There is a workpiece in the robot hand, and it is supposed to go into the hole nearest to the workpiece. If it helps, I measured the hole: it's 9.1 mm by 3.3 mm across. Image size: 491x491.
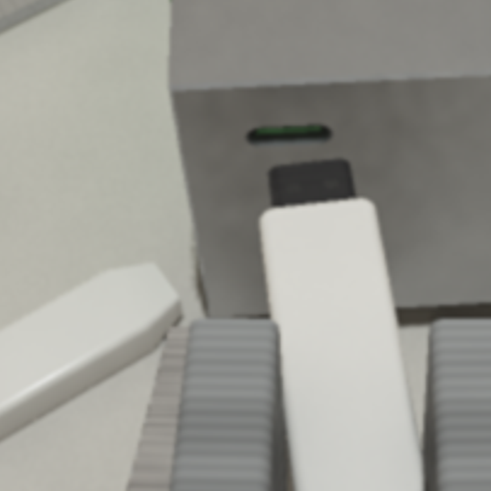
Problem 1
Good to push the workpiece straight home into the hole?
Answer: No. Swing the workpiece's tail end 4° left and 2° to the far side, pivoting on its tip. Shift the workpiece 1.8 mm left and 3.0 mm to the far side. Then guide it straight in.

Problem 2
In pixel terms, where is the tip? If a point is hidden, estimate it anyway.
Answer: (308, 168)

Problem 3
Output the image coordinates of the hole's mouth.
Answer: (289, 135)

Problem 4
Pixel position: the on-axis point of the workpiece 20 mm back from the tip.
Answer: (335, 338)

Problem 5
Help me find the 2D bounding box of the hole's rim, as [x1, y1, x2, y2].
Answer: [246, 124, 332, 146]

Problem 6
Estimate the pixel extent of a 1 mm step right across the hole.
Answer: 9.6

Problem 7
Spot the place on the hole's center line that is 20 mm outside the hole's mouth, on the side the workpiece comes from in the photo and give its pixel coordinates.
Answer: (296, 301)

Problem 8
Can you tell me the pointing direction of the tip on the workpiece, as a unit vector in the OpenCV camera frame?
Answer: [-0.15, -0.77, 0.63]

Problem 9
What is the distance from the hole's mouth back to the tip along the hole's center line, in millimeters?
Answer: 6.5

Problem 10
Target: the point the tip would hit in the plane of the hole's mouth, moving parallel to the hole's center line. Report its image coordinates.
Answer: (306, 117)

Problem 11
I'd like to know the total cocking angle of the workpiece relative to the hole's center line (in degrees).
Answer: 5
